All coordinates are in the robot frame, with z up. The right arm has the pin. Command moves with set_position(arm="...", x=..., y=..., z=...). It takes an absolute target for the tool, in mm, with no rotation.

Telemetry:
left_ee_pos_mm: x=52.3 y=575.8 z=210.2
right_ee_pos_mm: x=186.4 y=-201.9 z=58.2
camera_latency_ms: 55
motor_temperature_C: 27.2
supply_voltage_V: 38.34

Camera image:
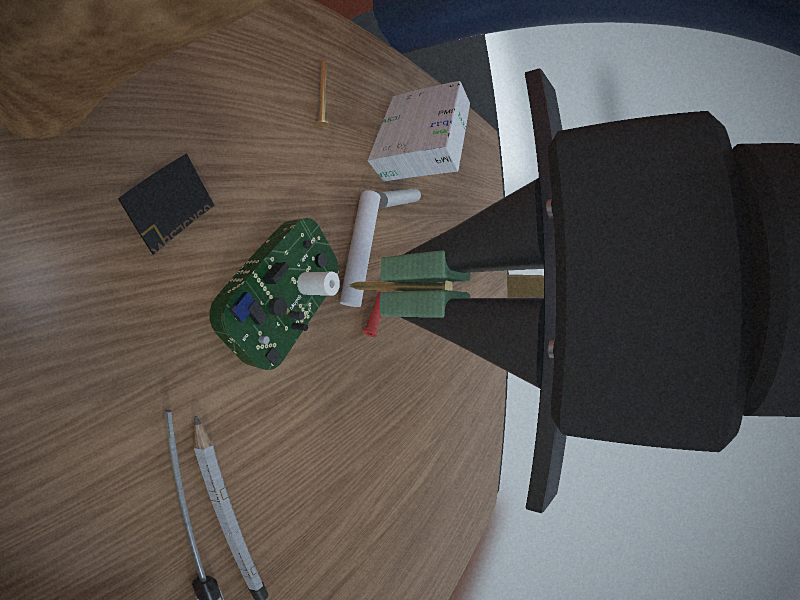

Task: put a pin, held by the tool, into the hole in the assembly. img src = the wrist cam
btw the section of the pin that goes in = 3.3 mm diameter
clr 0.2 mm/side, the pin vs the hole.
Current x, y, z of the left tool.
x=52.3 y=575.8 z=210.2
